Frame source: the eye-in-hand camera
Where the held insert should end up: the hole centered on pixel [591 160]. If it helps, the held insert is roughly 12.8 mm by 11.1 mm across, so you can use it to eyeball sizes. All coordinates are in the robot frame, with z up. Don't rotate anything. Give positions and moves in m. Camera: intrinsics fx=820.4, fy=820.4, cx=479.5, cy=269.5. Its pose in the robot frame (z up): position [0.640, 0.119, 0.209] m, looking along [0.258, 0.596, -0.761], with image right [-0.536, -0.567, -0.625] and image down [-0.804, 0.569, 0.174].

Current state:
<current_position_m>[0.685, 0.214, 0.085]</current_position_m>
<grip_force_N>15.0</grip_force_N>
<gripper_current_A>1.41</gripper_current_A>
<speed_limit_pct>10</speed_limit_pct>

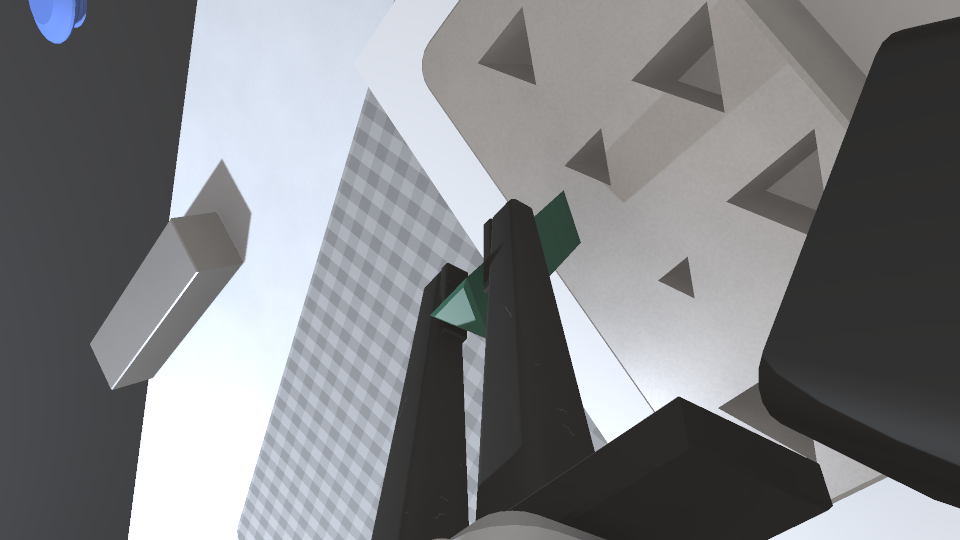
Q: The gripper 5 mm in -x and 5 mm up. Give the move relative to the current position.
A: [-0.005, 0.000, 0.005]
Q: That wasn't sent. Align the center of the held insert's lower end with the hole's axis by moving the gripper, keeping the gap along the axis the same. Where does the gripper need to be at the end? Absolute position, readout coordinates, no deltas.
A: [0.692, 0.203, 0.085]
